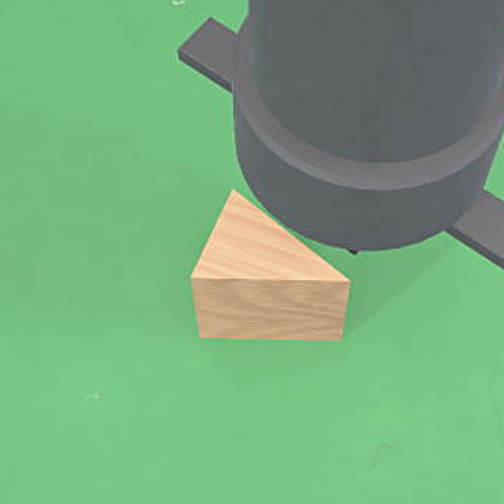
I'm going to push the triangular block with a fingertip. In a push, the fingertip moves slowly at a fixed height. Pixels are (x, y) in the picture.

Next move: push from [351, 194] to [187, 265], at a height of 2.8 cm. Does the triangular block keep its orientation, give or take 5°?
No

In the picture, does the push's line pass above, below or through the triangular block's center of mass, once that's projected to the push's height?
Above it

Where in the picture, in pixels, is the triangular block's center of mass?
[258, 281]
